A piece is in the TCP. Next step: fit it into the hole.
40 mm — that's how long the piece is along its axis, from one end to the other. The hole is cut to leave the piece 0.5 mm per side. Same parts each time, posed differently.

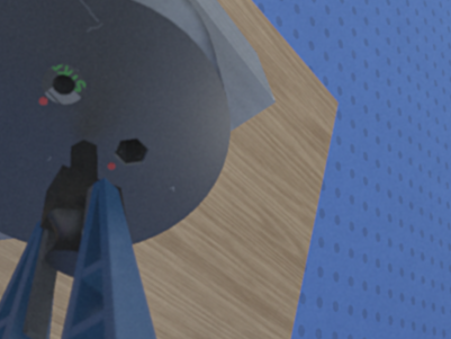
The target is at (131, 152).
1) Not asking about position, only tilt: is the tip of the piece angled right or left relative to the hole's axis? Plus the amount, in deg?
Left, 4 deg
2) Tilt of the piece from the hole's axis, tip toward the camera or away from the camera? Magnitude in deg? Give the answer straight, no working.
Toward, 2 deg
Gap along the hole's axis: 4.6 mm

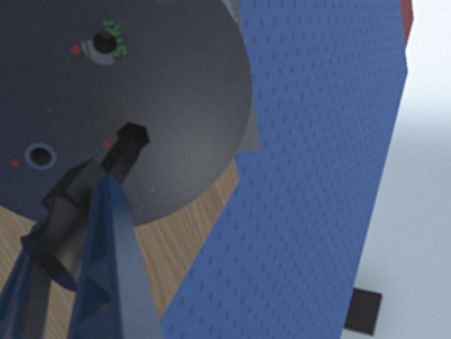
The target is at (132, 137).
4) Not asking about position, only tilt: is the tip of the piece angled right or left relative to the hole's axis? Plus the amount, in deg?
Right, 21 deg
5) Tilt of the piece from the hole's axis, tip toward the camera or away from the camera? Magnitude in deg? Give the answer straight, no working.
Toward, 10 deg
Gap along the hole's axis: 2.8 mm

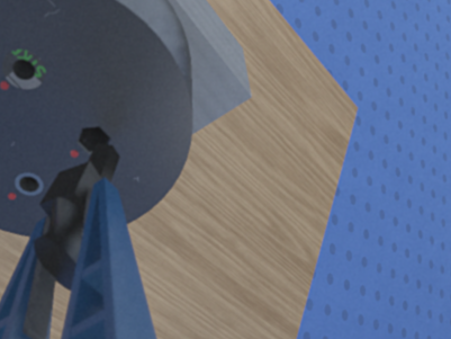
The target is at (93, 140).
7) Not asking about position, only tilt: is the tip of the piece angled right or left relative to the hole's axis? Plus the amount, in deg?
Right, 7 deg
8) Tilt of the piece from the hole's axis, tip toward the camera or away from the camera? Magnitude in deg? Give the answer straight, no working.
Toward, 2 deg
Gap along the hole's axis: 6.9 mm

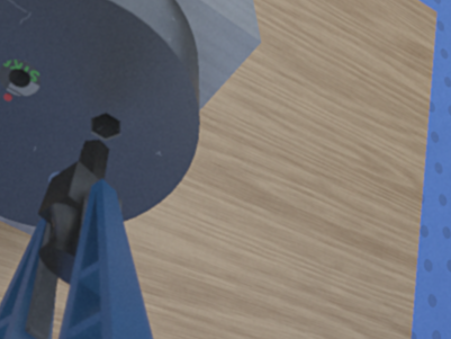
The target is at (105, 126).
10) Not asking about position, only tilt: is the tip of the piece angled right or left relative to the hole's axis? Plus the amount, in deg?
0 deg
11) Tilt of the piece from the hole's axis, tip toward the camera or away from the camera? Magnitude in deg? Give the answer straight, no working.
0 deg
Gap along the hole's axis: 11.4 mm

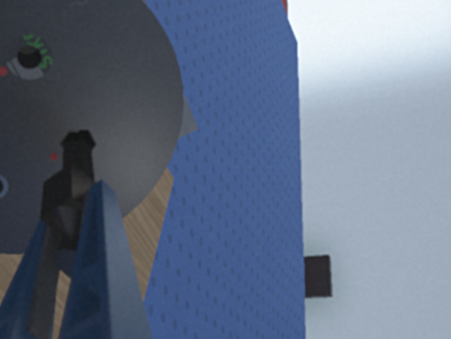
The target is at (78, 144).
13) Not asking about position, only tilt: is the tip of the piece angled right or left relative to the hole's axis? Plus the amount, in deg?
Right, 8 deg
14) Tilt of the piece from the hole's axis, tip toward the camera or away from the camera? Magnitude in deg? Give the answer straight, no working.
Toward, 9 deg
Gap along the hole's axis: 0.9 mm

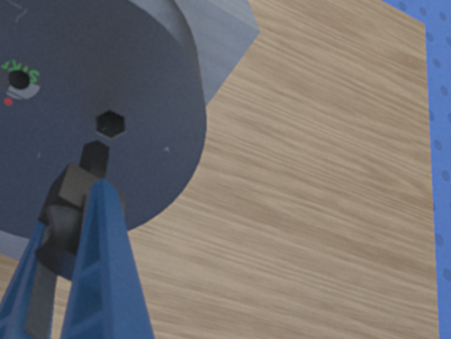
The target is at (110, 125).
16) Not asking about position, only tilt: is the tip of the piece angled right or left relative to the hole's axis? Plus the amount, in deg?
Right, 3 deg
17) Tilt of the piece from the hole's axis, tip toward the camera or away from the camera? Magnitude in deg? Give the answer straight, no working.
Toward, 4 deg
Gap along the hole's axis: 7.9 mm

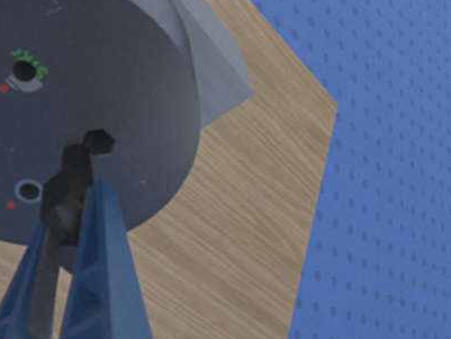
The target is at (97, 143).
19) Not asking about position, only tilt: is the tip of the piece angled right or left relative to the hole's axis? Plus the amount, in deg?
Left, 9 deg
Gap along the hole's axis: 0.7 mm

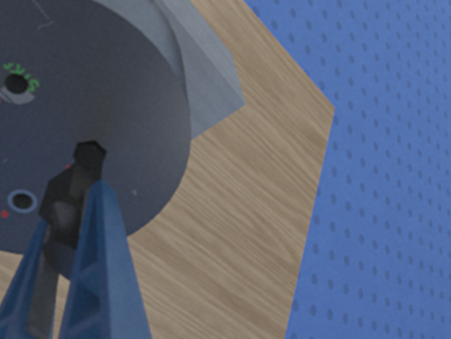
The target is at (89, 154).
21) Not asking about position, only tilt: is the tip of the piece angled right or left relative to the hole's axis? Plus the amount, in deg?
0 deg
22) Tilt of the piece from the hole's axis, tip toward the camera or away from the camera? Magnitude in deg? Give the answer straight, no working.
0 deg
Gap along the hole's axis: 0.6 mm
